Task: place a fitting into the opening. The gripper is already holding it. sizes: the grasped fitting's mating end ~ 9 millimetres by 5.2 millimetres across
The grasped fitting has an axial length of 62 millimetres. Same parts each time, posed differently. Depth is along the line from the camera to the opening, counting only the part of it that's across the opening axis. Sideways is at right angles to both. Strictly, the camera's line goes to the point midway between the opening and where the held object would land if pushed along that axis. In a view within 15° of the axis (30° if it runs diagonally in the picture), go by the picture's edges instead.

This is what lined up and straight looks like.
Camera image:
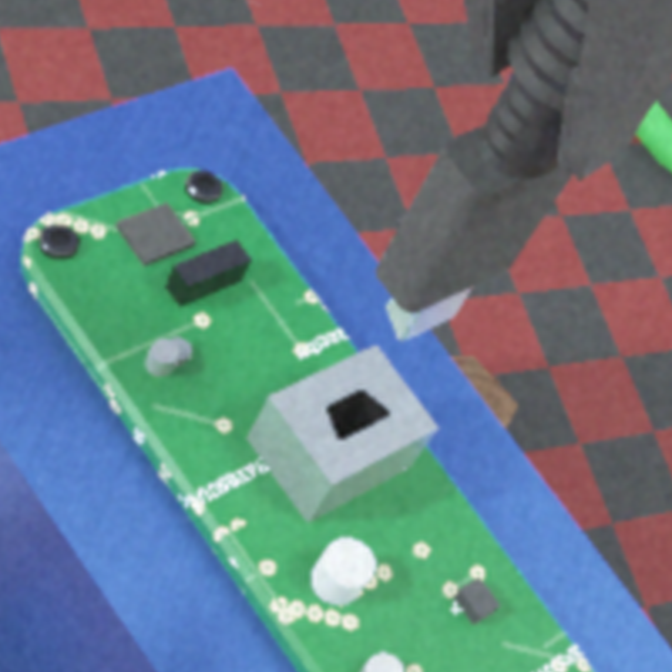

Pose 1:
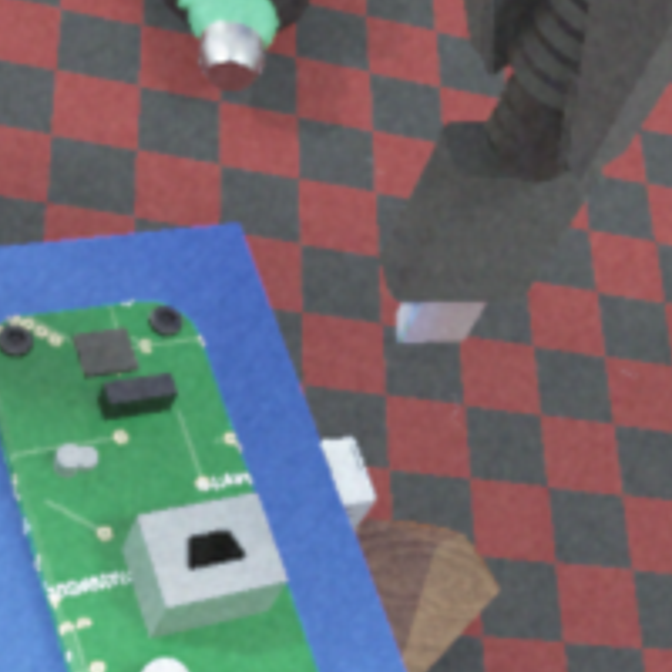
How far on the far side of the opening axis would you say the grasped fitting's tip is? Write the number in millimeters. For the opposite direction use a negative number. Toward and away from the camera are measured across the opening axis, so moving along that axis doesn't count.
9.0
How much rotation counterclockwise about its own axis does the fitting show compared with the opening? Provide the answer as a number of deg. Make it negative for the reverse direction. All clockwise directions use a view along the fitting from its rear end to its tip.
-7
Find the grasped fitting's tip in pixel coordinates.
(427, 324)
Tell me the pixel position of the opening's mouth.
(213, 548)
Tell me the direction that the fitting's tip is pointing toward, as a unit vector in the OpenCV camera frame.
[-0.37, 0.52, 0.77]

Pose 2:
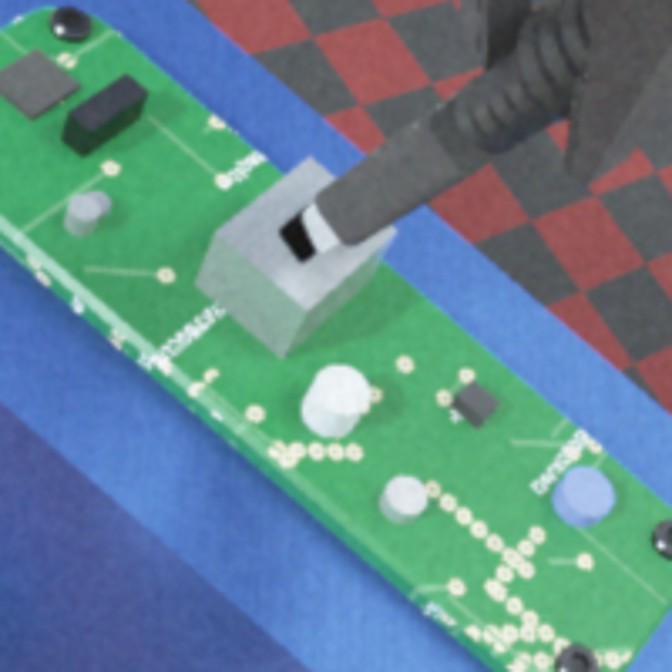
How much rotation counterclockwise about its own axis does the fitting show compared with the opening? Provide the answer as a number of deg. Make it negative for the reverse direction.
-2
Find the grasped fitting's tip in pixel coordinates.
(329, 219)
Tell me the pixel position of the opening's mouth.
(308, 231)
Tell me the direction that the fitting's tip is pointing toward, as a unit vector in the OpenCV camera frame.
[-0.62, 0.26, 0.74]

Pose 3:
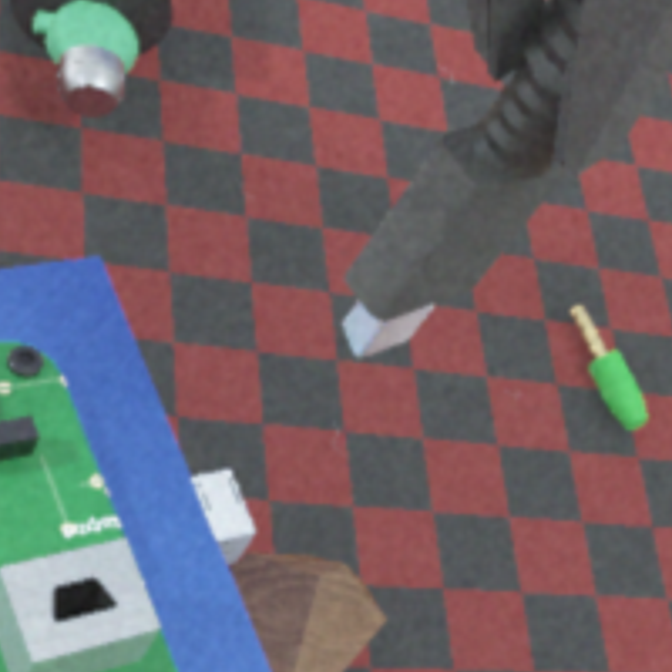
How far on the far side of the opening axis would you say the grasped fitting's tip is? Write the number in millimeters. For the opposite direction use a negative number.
15.6
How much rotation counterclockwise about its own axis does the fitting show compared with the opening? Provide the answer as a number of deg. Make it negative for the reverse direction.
13
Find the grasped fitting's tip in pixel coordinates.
(371, 333)
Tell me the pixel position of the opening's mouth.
(80, 598)
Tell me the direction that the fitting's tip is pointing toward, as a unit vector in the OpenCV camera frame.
[-0.52, 0.56, 0.65]

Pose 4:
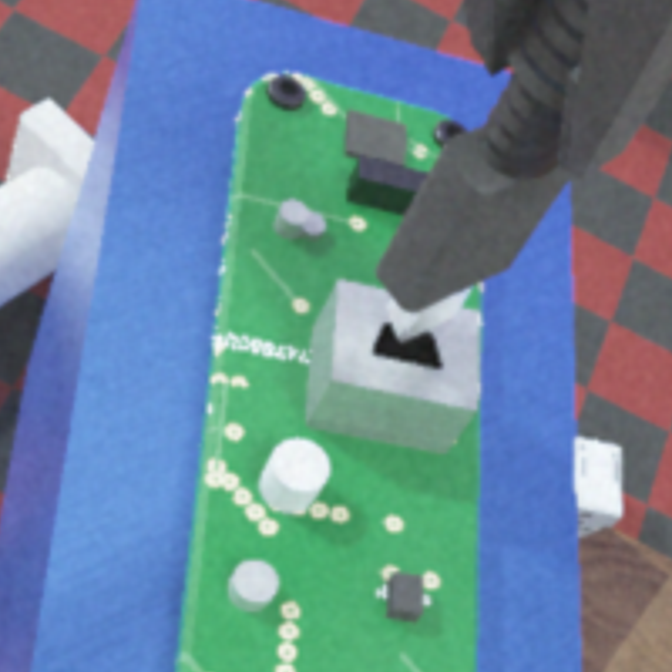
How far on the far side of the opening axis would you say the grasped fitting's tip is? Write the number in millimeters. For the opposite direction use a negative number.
3.0
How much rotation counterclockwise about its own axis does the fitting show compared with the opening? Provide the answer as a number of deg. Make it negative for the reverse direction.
40
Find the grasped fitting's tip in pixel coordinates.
(416, 313)
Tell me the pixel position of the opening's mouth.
(407, 344)
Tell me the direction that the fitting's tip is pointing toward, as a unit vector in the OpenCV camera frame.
[-0.40, 0.49, 0.77]

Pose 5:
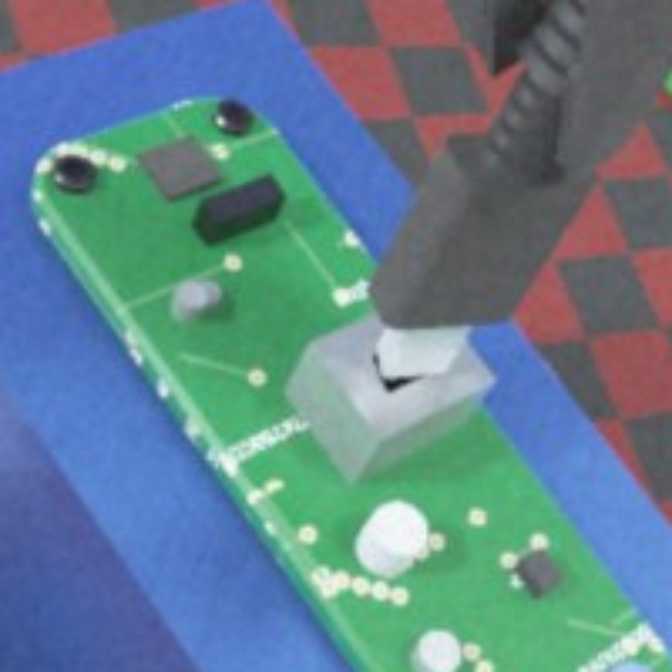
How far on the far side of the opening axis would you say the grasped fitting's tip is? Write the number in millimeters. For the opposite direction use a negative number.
-0.1
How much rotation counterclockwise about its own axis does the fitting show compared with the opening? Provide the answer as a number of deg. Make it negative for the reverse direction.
-17
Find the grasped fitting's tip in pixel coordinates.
(406, 359)
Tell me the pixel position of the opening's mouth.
(404, 362)
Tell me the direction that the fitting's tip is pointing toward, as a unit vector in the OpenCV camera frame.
[-0.43, 0.61, 0.66]

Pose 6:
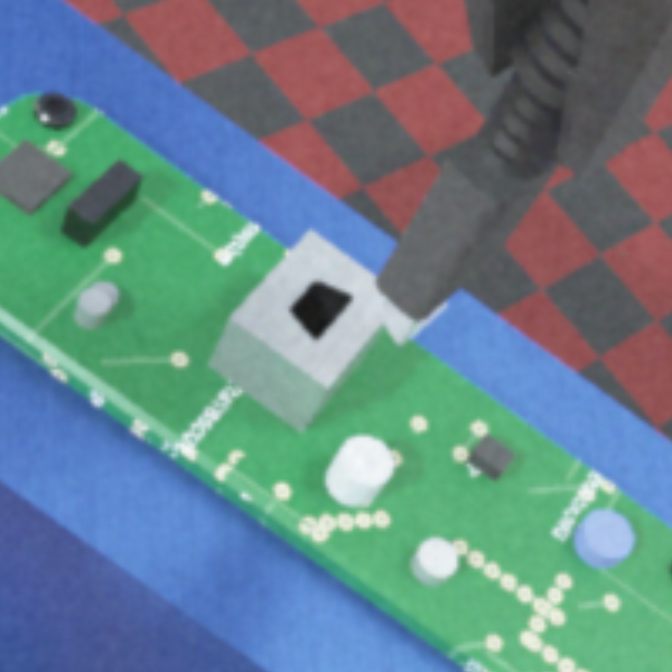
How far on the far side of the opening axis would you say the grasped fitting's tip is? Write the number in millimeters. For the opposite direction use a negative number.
-0.5
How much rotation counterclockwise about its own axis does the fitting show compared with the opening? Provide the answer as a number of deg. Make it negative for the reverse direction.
-8
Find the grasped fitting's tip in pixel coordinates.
(406, 314)
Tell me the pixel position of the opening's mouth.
(319, 306)
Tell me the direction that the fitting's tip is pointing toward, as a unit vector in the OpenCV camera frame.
[-0.42, 0.50, 0.76]

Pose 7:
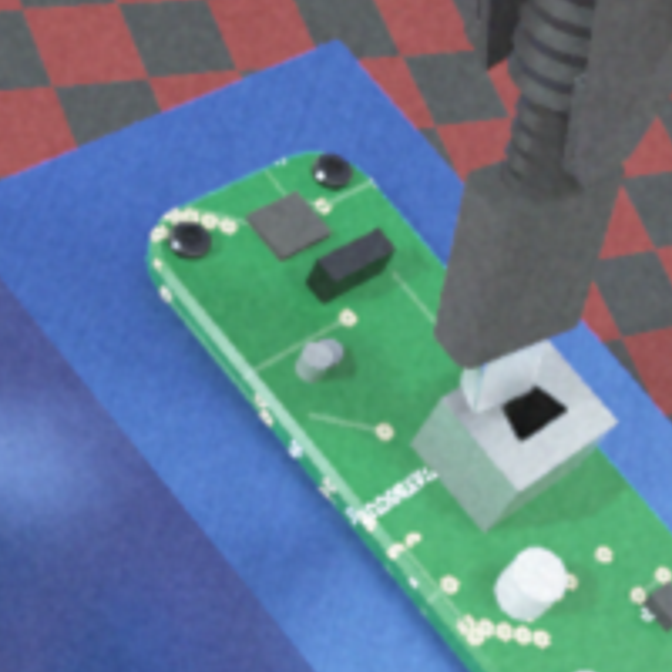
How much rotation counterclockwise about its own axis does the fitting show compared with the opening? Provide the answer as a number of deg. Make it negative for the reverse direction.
-11
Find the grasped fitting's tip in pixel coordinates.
(492, 388)
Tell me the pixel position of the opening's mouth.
(531, 410)
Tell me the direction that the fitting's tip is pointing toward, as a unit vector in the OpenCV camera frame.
[-0.20, 0.67, 0.72]
